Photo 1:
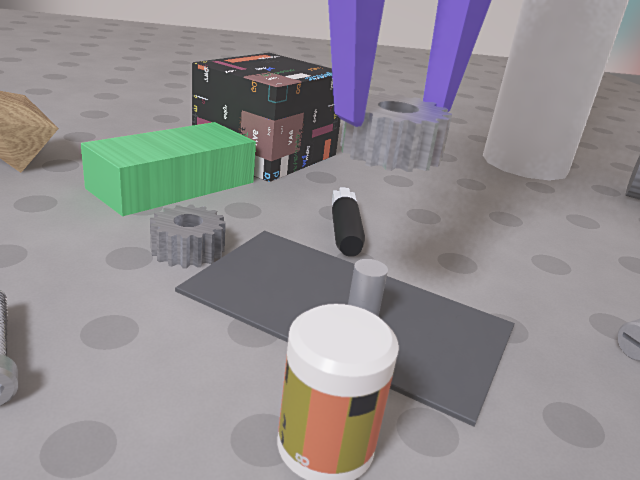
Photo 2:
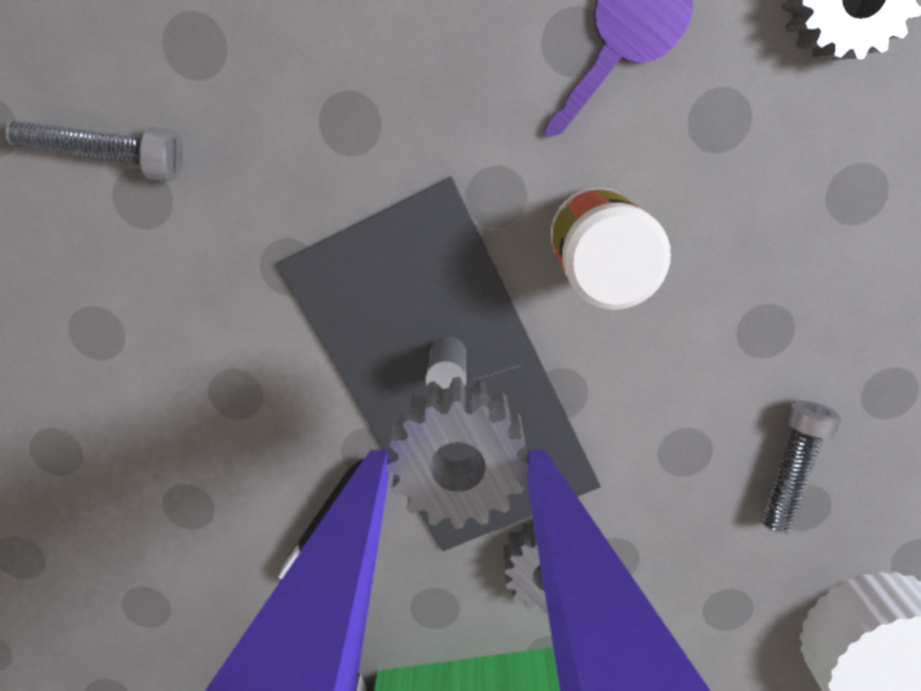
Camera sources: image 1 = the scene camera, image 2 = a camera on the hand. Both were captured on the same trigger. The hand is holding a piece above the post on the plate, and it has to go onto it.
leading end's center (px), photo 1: (390, 152)
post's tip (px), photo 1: (371, 267)
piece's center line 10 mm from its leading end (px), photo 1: (396, 121)
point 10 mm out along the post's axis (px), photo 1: (375, 243)
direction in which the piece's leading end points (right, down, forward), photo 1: [-0.10, 0.87, 0.48]
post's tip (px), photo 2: (446, 380)
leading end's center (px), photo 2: (457, 438)
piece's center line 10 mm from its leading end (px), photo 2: (457, 457)
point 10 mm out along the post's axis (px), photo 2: (444, 393)
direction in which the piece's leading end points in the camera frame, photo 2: [0.00, -0.33, 0.94]
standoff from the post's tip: 45.5 mm
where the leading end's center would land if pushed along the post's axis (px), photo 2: (460, 369)
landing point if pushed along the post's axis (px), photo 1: (368, 274)
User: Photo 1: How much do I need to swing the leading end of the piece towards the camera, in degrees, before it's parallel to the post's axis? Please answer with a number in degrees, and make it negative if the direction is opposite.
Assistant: 1
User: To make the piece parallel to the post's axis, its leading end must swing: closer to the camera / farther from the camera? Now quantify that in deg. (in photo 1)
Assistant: 1° closer
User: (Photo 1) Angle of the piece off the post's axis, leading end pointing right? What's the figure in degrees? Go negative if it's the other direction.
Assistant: 1
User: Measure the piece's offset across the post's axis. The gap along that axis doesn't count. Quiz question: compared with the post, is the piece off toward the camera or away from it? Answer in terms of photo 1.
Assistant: Toward it
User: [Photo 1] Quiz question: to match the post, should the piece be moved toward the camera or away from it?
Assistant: Away from it
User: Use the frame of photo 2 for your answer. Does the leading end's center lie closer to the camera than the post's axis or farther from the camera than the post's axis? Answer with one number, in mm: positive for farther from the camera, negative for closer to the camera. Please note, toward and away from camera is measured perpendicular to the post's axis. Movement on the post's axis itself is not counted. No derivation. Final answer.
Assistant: -3.8
